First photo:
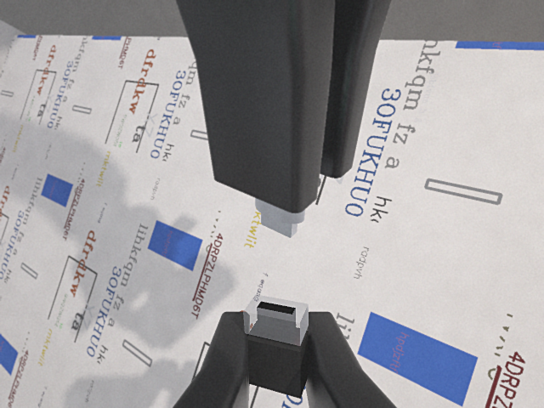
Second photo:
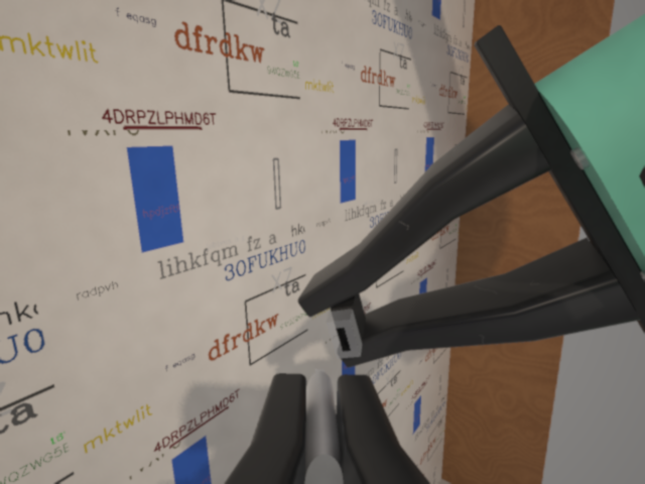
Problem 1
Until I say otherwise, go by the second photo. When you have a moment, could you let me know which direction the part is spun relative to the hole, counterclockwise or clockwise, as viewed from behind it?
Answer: Clockwise
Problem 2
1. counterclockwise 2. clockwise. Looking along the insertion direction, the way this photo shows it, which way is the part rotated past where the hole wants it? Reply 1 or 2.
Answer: 2
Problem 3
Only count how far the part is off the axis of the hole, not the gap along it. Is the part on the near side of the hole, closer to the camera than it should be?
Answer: No
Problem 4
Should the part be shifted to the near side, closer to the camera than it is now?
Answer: Yes
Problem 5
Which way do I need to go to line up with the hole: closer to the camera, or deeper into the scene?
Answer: Closer to the camera.
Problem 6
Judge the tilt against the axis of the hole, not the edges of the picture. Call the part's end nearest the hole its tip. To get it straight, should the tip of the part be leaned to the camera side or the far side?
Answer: Lean it 15° to the camera side.
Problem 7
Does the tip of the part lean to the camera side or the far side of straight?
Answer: It leans to the far side, by 15°.
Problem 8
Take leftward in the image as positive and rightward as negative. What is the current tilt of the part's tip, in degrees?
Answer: 10°
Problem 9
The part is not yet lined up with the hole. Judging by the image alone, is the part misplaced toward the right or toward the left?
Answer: Toward the left
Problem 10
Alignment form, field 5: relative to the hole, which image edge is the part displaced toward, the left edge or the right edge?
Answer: Left edge
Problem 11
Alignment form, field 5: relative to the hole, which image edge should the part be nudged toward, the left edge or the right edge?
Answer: Right edge
